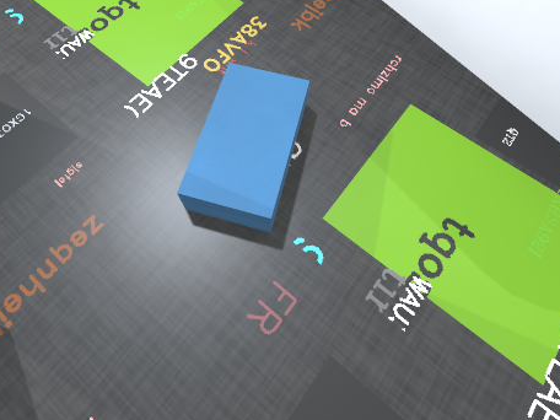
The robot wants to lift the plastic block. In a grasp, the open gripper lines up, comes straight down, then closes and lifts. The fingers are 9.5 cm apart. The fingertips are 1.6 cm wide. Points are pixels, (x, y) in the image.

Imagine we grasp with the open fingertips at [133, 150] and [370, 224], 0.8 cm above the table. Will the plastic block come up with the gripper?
Yes
